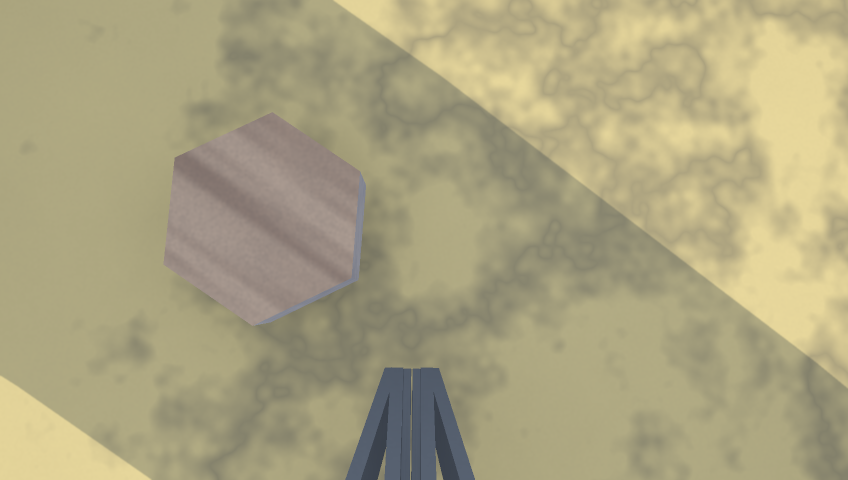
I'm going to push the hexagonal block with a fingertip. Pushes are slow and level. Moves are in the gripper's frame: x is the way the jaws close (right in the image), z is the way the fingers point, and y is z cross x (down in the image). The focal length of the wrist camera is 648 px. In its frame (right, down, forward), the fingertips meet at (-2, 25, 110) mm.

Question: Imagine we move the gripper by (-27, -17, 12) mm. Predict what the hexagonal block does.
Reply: It slides, and turns clockwise by about 30° (seen from above).

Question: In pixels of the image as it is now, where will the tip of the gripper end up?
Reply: (258, 259)

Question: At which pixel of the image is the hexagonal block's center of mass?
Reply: (271, 222)

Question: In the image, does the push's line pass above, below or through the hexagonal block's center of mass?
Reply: Below it
